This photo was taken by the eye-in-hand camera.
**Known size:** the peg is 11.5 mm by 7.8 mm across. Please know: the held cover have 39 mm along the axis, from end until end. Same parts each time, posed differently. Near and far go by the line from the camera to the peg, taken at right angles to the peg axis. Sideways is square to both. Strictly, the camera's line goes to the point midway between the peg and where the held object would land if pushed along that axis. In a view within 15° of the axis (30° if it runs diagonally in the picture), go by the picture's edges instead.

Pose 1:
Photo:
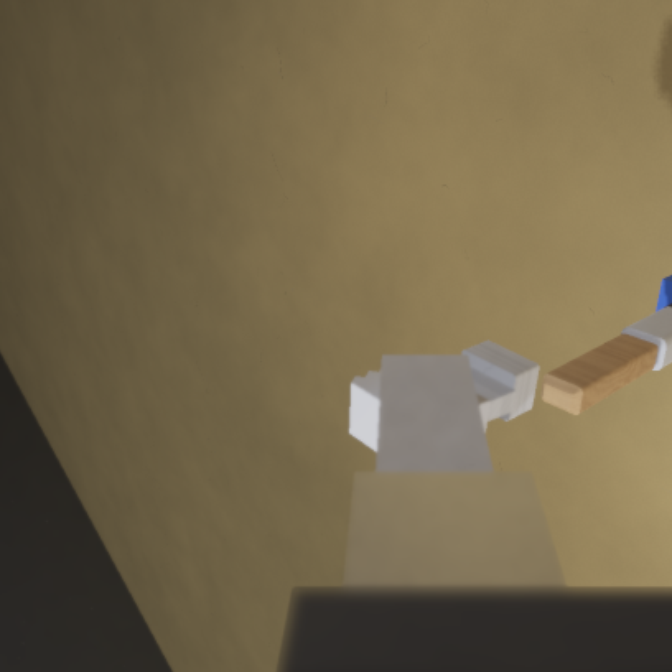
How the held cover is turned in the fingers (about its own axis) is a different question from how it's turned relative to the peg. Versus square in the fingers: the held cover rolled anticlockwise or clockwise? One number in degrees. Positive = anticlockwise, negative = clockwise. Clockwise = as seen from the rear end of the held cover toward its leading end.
-5
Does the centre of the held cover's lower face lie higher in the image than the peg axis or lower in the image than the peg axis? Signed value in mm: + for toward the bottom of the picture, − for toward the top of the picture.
-10.0
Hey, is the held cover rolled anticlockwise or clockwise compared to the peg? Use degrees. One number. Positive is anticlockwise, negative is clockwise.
-3
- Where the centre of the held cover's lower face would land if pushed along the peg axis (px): (543, 357)
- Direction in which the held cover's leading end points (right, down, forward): [0.73, -0.30, 0.62]
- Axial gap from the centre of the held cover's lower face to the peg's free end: 13.3 mm

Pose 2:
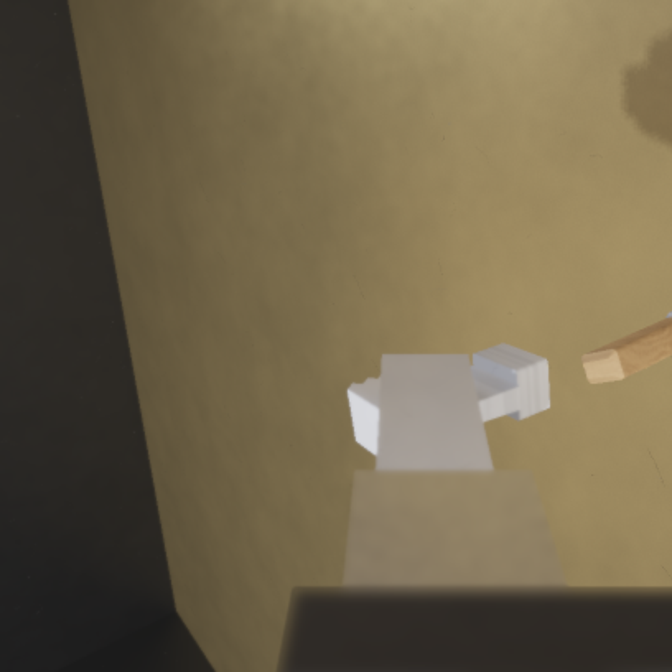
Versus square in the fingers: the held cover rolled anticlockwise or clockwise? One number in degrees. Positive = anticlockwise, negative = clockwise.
6
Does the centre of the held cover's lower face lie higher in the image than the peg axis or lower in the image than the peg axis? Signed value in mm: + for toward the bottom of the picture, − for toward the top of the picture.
-5.7
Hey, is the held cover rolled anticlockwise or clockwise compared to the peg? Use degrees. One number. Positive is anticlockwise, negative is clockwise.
-21
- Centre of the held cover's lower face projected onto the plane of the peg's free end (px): (596, 344)
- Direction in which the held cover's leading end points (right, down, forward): [0.85, -0.30, 0.43]
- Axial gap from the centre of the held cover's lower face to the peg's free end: 24.9 mm

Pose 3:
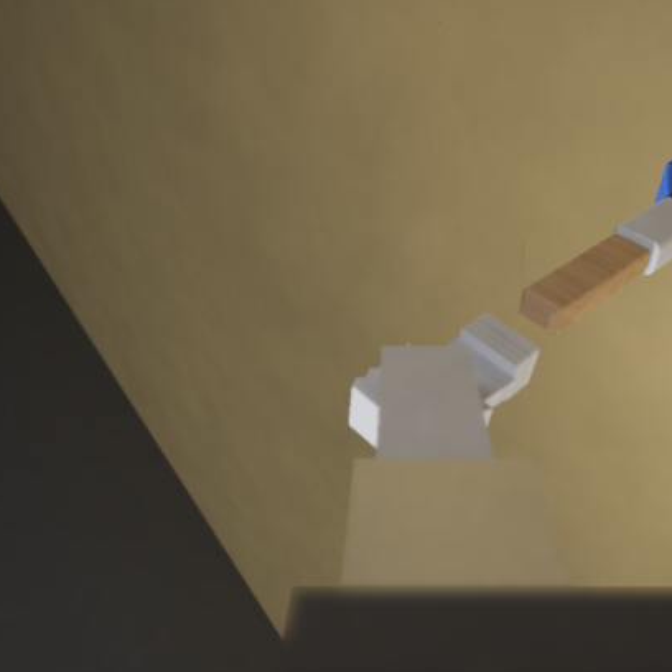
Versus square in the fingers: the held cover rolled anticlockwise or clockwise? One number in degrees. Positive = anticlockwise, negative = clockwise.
-20
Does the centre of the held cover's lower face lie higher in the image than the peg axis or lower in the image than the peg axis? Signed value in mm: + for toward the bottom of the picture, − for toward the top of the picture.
2.9
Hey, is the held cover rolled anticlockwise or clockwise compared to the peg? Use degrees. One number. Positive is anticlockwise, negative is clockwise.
-6
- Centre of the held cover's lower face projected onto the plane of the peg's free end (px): (534, 329)
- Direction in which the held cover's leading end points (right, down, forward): [0.69, -0.48, 0.54]
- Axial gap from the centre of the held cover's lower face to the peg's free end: 9.9 mm

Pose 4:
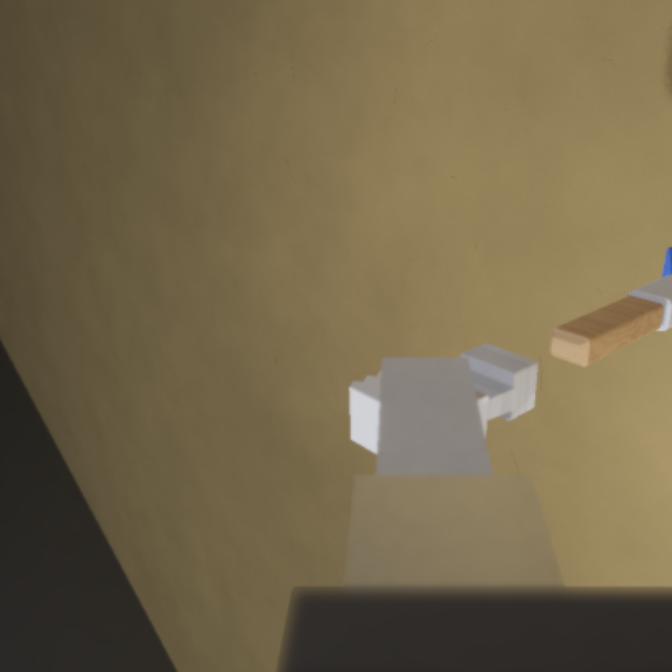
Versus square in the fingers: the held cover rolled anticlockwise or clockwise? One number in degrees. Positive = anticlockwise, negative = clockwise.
0
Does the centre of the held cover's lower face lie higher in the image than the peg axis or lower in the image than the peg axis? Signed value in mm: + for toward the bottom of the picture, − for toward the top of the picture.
0.0
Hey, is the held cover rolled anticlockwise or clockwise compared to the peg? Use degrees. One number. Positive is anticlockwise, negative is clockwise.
0
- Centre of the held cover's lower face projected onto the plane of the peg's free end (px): (565, 349)
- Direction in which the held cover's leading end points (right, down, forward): [0.73, -0.30, 0.62]
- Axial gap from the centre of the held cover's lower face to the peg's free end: 22.1 mm
